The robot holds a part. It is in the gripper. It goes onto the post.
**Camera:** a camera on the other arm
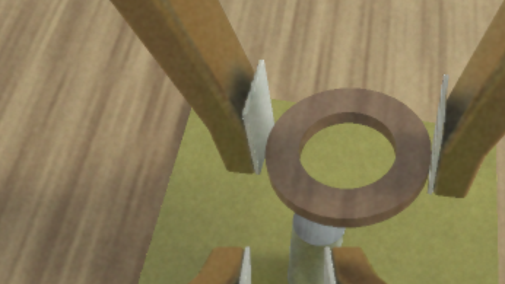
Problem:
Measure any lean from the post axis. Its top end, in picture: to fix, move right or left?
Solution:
right
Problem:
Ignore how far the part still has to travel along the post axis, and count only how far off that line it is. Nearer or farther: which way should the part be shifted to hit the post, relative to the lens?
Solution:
Nearer
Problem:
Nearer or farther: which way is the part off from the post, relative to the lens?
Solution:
Farther
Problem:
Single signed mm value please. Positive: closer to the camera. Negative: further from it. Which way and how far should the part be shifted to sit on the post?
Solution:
14.8
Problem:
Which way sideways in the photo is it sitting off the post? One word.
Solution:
right
